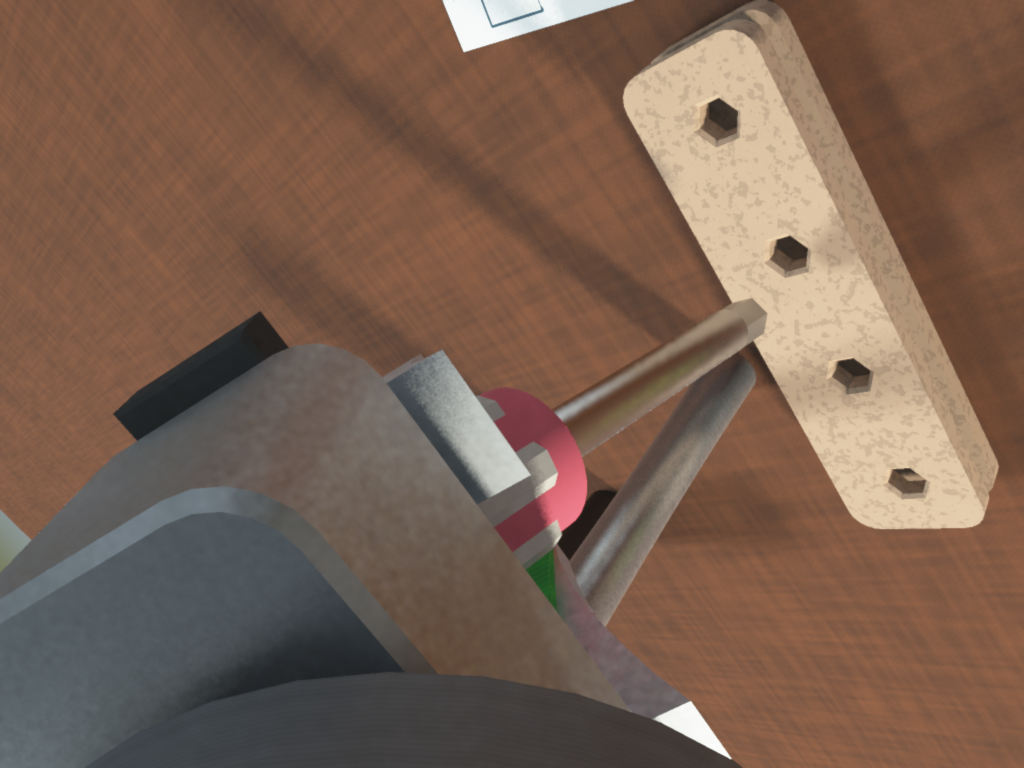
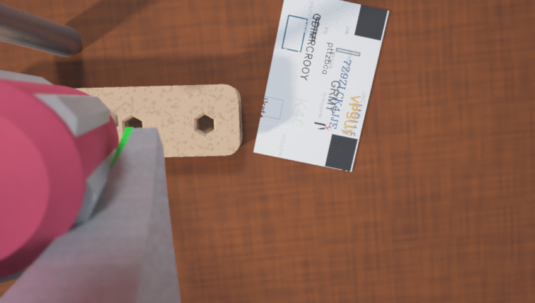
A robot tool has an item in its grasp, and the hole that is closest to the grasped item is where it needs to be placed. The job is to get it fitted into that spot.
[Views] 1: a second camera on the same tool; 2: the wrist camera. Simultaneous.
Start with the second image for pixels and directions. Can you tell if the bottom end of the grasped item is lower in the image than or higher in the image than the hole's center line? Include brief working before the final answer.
Tip at [107, 120], hole at [133, 126]
Gap along the axis ≈ 18.0 mm
Pushed straight in, it lands at [124, 118]
Its miss has a component of 9.1 px up in the image
Scale that way ≈ 2.08 px/mm
Offset = 9.1 / 2.08 = 4.4 mm
Answer: higher

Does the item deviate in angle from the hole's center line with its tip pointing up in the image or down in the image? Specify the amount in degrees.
up, 3 degrees

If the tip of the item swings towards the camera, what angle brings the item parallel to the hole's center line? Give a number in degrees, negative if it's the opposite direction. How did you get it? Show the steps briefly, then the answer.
Tip at [107, 120]
50 mm back along its center line: [83, 131]
If it were straight, that would be at [29, 129]
The difference has a component of 48.1 px towards the camera
At about 3.37 px/mm, that's 48.1 / 3.37 = 14.3 mm
Its tail end leans asin(14.3 / 50) = 17° that way, so its tip points away from the camera
Answer: 17

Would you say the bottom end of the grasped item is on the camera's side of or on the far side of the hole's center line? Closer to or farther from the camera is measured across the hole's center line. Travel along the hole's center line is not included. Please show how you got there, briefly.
The second image: tip at [107, 120], hole at [133, 126]
The first image: tip at [749, 317], hole at [787, 256]
Let g be the gap along the axis, d the offset away from the second image's camera, and s the offset downward in the second image
s ≈ -4.4 mm
In the second image it looks 9.4 mm out along the axis: 0.37 g + 0.93 d + 0.03 s = 9.4
In the first image it looks 15.1 mm out along the axis: 0.6 g + 0.39 d - 0.7 s = 15.1
Solving: g = 18.0 mm, d = 3.1 mm
Answer: far side

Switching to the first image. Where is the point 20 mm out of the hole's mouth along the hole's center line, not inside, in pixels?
[754, 304]

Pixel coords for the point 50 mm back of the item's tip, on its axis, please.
[619, 399]

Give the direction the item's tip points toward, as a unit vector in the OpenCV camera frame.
[0.66, -0.35, 0.67]

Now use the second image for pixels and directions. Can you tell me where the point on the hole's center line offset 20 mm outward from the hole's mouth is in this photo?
[115, 129]

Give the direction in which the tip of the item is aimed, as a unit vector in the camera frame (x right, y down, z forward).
[-0.29, -0.12, 0.95]

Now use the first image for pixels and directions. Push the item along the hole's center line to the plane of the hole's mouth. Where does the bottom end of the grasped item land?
[778, 273]

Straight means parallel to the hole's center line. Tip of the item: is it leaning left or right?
Right.

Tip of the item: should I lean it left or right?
Left.
